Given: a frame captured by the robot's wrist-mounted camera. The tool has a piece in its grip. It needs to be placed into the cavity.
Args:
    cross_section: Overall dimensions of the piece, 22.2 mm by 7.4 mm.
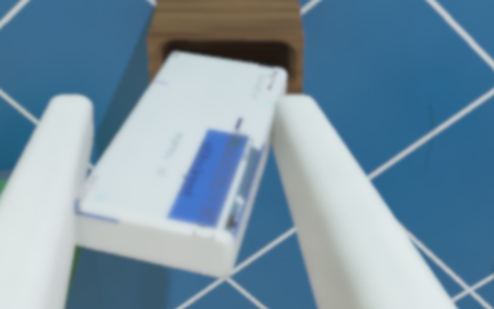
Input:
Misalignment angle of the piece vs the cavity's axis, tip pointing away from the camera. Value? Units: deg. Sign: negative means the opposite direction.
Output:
4
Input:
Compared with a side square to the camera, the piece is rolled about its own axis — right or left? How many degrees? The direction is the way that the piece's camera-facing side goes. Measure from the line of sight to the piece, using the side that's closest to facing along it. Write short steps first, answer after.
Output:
Across its tip, its midline runs from (175, 67) to (281, 84)
Square to the camera, that would run from (179, 51) to (276, 100)
So it's rolled about 19° left
Final answer: 19 degrees left
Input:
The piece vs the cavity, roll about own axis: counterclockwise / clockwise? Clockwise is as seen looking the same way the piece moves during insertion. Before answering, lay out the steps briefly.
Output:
Across its tip, its midline runs from (175, 67) to (281, 84)
Matched to the cavity, that would run from (175, 70) to (281, 81)
So it's rolled about 4° clockwise
Final answer: Clockwise
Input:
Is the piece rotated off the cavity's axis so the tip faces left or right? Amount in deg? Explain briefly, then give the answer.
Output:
Tip at (227, 75)
30 mm back along its center line: (183, 166)
If it were straight, that would be at (220, 182)
The difference has a component of 37.9 px left
At about 6.66 px/mm, that's 37.9 / 6.66 = 5.7 mm
Its back end leans asin(5.7 / 30) = 11° that way, so its tip points right
Final answer: 11 degrees right
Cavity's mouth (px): (225, 66)
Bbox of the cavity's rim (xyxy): [160, 42, 291, 89]
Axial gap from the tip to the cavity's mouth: 3.9 mm
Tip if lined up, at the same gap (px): (224, 77)
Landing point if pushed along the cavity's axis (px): (228, 65)
